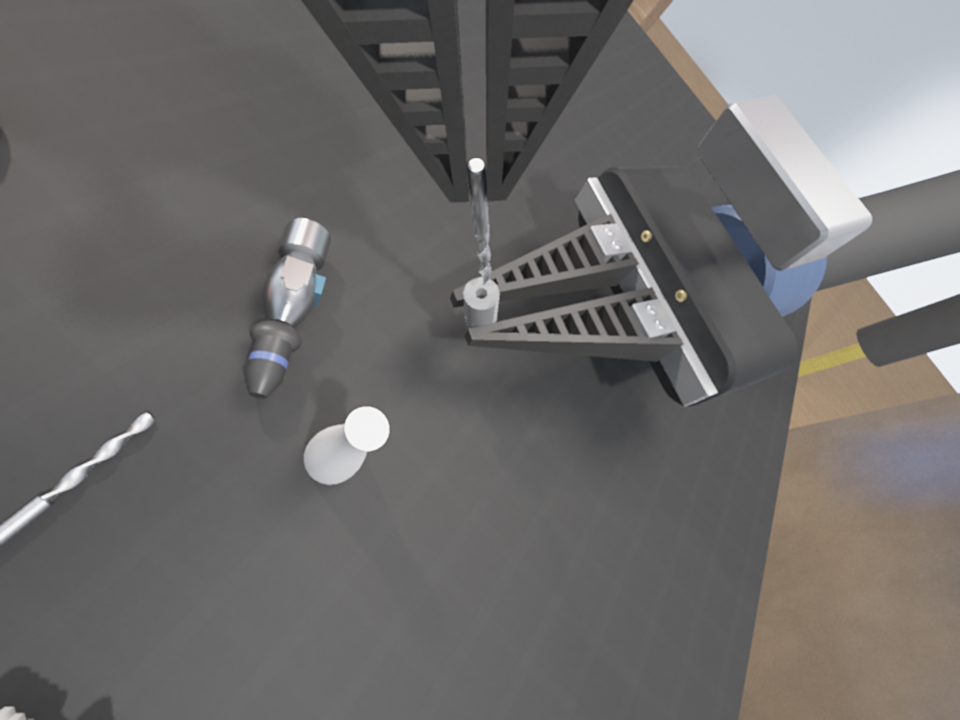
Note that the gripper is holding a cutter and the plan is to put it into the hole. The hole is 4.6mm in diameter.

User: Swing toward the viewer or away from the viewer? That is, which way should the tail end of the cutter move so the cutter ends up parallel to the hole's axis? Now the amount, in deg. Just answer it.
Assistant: Away, 2°
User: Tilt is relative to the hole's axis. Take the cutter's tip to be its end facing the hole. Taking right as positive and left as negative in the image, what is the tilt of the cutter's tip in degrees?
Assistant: 4°
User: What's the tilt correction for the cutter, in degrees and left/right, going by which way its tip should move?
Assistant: 4° left
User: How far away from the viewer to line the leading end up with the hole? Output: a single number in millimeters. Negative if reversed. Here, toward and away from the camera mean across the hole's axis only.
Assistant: -2
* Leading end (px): [485, 280]
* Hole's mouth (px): [481, 293]
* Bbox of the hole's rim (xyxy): [475, 287, 487, 298]
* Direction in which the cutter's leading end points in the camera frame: [0.05, 0.29, 0.96]
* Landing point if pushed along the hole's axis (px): [485, 289]
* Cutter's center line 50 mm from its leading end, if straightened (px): [490, 181]
